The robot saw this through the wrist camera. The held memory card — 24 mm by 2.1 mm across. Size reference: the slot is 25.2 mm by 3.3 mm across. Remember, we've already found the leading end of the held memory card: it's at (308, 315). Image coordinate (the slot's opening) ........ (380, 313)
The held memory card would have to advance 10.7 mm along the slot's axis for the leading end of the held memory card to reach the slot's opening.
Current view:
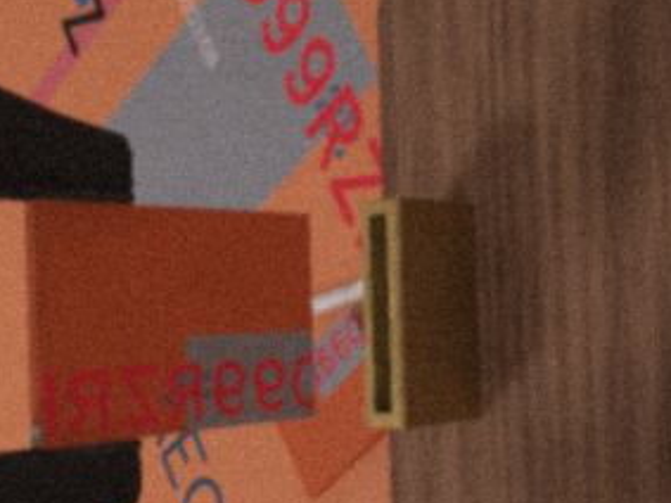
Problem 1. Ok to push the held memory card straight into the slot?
Yes. It's lined up and straight, so guide it straight in.

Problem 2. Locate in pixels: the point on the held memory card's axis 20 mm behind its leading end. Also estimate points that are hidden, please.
(149, 320)

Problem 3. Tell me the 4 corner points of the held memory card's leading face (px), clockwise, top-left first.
(299, 214), (310, 213), (316, 416), (305, 416)

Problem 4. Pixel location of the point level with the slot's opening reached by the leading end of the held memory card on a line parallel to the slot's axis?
(378, 313)

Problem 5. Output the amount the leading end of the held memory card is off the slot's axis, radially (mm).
0.4
